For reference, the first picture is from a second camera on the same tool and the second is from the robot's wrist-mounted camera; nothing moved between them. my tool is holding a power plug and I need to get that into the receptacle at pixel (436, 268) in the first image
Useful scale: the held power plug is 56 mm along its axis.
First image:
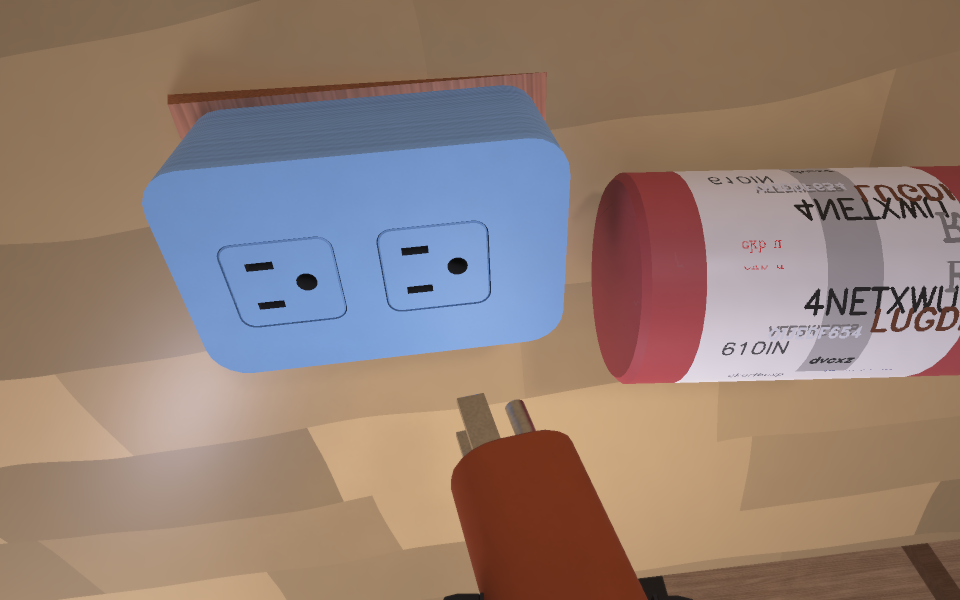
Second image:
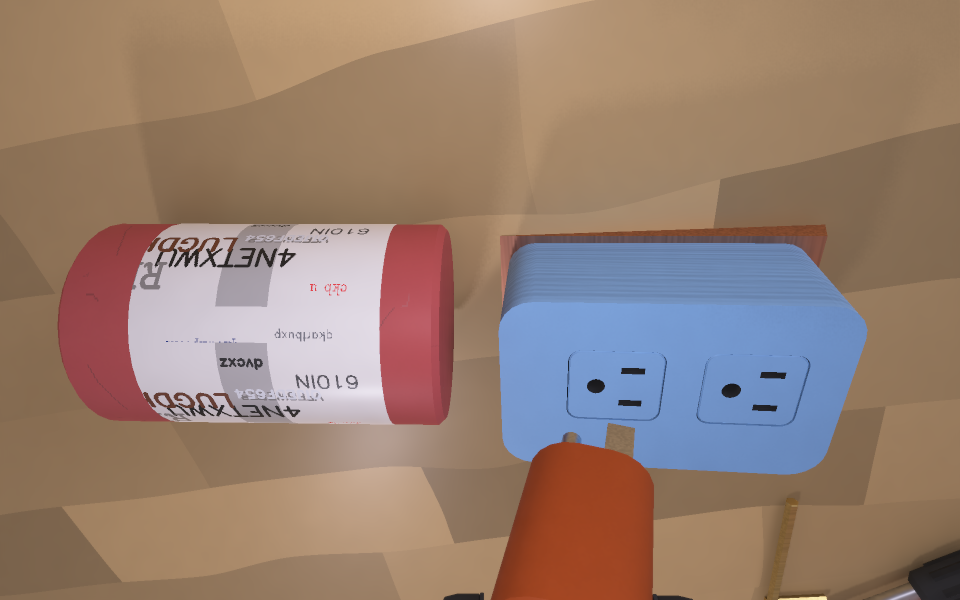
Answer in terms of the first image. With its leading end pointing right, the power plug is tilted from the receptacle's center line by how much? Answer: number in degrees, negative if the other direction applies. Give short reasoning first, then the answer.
Leading end at (490, 409)
30 mm back along its center line: (534, 527)
If it were straight, that would be at (510, 525)
The difference has a component of 23.6 px right
At about 5.11 px/mm, that's 23.6 / 5.11 = 4.6 mm
Its rear end leans asin(4.6 / 30) = 9° that way, so its leading end points left
Answer: -9
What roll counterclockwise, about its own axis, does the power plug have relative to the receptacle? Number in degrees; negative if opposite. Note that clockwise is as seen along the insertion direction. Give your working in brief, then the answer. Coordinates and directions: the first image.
Across its leading end, its midline runs from (456, 416) to (523, 402)
Matched to the receptacle, that would run from (456, 418) to (523, 401)
So it's rolled about 4° clockwise
Answer: -4
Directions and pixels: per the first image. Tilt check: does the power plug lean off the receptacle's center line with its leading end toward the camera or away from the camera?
Toward
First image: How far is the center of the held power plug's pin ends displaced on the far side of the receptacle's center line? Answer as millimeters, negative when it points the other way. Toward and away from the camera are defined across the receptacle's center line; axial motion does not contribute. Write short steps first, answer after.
The first image: leading end at (490, 409), receptacle at (436, 268)
The second image: leading end at (596, 443), receptacle at (614, 386)
Let g be the gap along the axis, d the offset away from the first image's camera, and s the offset to the right in the first image
s ≈ 8.4 mm
In the first image it looks 34.1 mm out along the axis: 0.55 g + 0.83 d - 0.04 s = 34.1
In the second image it looks 13.2 mm out along the axis: 0.62 g - 0.77 d - 0.11 s = 13.2
Solving: g = 40.8 mm, d = 14.5 mm
Answer: 14.5
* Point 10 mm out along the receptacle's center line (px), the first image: (438, 289)
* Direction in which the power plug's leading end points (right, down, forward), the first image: [-0.27, -0.65, 0.71]
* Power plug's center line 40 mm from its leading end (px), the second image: (575, 578)
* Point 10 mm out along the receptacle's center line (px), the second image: (617, 407)
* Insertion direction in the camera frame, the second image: [0.12, -0.50, 0.86]
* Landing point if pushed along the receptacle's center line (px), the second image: (587, 349)
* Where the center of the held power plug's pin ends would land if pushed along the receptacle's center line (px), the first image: (471, 305)
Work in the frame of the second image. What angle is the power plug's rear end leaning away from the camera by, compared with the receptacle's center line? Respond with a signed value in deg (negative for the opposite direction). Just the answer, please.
-7
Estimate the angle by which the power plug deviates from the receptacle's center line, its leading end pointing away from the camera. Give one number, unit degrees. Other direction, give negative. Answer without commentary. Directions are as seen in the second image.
7
